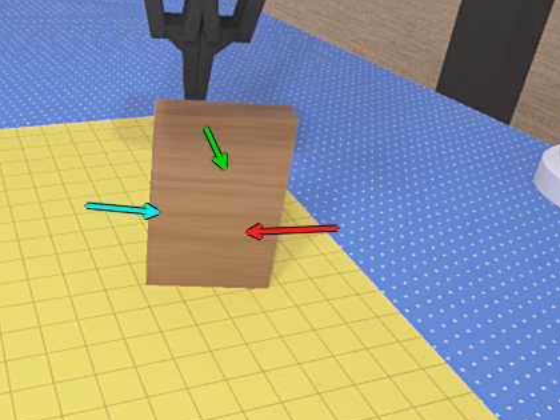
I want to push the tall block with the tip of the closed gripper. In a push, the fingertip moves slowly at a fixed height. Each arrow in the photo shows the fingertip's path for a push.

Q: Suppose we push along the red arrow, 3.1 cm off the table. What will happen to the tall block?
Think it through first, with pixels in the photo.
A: The push goes from (336, 228) to (249, 232).
In the photo, it goes mostly left.
The center of mass is at (215, 199). Projected to the push's height, it's at (211, 229).
The push's line passes through the center of mass.
Pushing left, through the center of mass, slides it with almost no turn.
Answer: It slides along with almost no turn.
